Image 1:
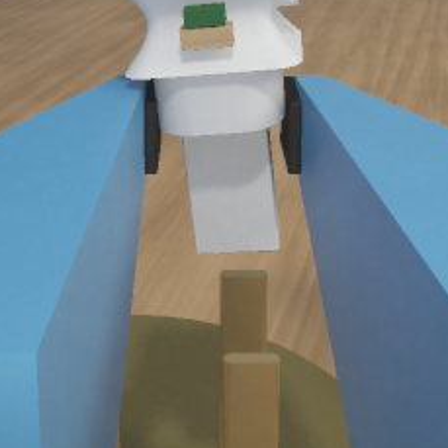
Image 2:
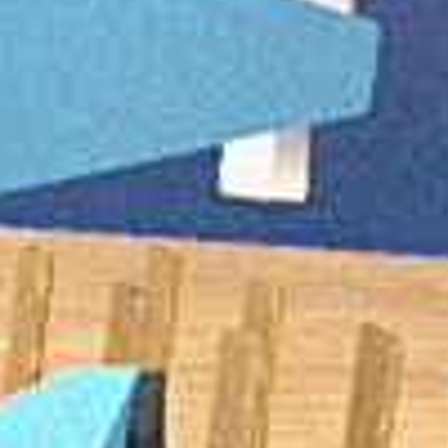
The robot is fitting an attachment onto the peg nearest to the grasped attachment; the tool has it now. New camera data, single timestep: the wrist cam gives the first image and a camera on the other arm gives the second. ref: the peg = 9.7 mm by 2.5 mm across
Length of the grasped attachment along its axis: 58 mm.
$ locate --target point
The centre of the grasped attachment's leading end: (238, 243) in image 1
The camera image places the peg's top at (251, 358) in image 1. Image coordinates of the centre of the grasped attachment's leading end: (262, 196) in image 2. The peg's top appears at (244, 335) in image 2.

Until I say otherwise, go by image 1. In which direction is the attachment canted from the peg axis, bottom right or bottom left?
right

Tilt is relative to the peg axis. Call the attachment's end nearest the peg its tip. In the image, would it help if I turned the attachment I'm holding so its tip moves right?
No

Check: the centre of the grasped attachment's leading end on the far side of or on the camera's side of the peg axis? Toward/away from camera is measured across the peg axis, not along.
far side

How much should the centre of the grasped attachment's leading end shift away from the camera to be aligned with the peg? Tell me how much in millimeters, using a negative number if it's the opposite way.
-1.8

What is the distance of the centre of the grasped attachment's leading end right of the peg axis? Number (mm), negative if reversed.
-2.5

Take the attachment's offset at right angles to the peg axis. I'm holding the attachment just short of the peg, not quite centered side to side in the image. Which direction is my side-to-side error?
Leftward.

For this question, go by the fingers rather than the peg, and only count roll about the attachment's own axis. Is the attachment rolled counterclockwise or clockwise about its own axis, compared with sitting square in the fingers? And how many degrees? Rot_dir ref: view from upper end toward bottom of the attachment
5.8° clockwise
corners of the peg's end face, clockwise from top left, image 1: (223, 353), (279, 353), (280, 362), (224, 362)
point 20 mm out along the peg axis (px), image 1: (253, 251)
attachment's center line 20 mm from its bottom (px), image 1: (225, 131)
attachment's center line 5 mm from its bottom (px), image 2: (264, 163)
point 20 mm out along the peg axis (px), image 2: (261, 202)
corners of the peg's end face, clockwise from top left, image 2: (218, 328), (232, 327), (269, 343), (256, 344)
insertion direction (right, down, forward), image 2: [-0.13, 0.98, 0.13]
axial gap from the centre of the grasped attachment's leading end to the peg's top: 20.4 mm
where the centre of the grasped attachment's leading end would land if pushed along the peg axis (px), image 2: (245, 331)
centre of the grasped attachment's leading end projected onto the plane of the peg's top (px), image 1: (237, 351)

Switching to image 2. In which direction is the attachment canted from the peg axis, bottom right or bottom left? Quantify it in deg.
3.9° right
